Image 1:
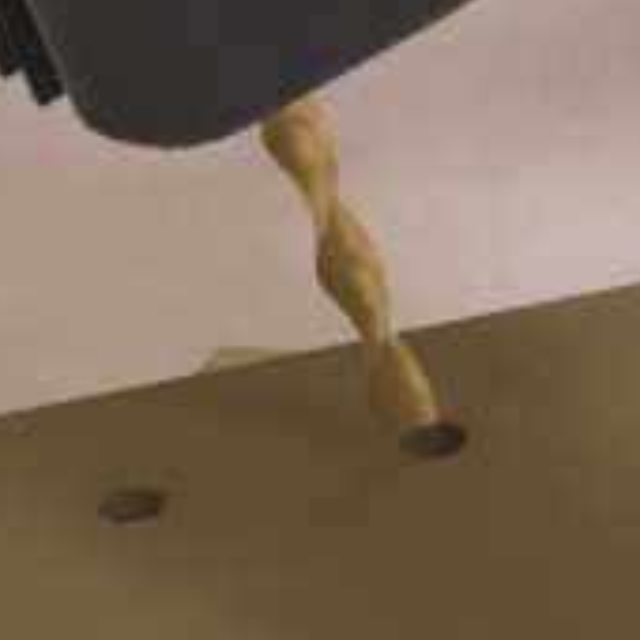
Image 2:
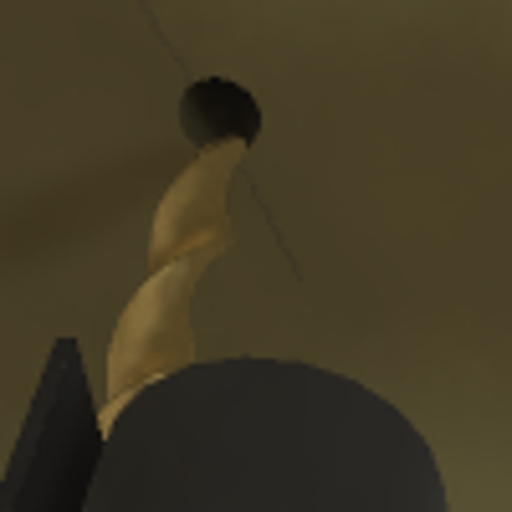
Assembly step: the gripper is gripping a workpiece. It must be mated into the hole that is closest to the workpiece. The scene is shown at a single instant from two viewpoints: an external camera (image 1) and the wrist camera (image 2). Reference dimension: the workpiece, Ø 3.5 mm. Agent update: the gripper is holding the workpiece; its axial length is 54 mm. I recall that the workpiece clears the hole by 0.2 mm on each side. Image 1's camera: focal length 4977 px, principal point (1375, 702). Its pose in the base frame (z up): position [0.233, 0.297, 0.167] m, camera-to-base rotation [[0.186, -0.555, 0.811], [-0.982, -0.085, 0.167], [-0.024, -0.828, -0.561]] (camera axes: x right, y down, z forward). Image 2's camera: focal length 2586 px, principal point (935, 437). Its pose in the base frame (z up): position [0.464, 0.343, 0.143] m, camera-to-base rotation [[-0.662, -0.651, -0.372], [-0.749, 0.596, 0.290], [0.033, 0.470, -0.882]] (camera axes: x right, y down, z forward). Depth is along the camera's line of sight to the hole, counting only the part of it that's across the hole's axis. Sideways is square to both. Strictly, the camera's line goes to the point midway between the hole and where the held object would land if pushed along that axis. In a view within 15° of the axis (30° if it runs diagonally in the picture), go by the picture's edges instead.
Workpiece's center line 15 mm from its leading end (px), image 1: (320, 196)
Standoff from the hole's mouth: 1.8 mm
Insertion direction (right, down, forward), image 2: [-0.03, -0.47, 0.88]
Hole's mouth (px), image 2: (219, 116)
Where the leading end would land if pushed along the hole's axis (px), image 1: (412, 449)
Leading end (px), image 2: (217, 158)
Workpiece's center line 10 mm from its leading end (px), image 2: (174, 286)
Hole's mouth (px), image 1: (434, 440)
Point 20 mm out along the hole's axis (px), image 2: (113, 298)
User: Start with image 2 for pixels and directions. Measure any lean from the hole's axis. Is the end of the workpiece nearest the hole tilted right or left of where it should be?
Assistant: left
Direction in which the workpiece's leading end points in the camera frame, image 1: [0.18, 0.74, 0.65]
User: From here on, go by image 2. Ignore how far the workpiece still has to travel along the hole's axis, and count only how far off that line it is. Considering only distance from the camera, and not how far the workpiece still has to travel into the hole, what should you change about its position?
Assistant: Move it closer to the camera
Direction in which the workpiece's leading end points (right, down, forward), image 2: [-0.03, -0.63, 0.77]
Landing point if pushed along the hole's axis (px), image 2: (225, 143)
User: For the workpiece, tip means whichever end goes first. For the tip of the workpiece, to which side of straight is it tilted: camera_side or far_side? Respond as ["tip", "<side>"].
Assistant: ["tip", "camera_side"]
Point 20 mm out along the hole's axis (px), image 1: (384, 111)
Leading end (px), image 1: (408, 420)
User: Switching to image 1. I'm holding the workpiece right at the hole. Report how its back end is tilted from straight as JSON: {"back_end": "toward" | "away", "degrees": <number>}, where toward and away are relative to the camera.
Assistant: {"back_end": "toward", "degrees": 5}
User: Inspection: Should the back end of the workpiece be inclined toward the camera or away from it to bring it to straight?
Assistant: The back end should be inclined 5° away from the camera.
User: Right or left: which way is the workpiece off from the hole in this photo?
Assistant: It's off to the left.
